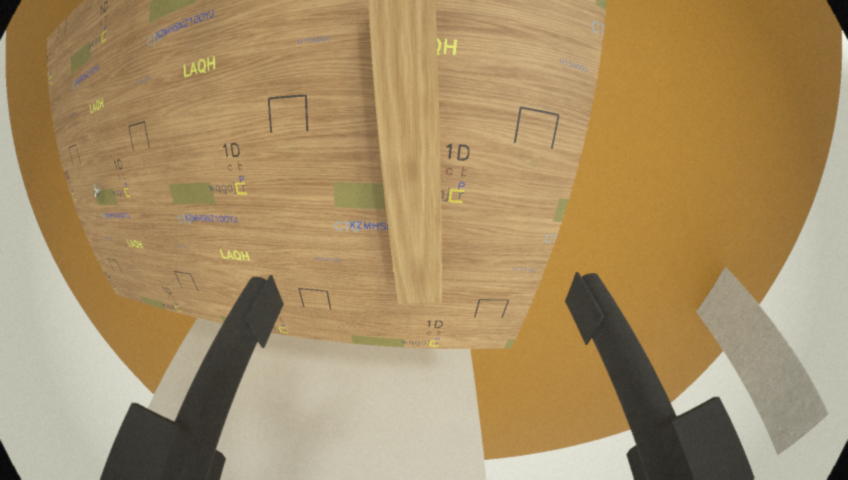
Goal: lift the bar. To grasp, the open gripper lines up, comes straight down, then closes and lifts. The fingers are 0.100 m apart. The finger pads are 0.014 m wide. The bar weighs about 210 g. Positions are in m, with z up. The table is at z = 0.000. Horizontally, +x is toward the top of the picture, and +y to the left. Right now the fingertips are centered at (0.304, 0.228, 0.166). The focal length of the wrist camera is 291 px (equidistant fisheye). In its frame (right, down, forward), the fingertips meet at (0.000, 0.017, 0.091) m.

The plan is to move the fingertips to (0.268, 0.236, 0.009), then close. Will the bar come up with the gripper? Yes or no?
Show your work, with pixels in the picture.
Open fingertips: (354, 194) and (472, 193)
Their height above the table: 0.009 m
Way in: clear.
The fingers overlap it by 0.023 m from their tips.
Width at the pads: 0.042 m
Once gripped, the pads press on it head-on.
Weight: about 210 g
Center of mass: (412, 169), 0.024 m horizontally from the middle of where it's gripped
The pads can hold that.
Answer: Yes
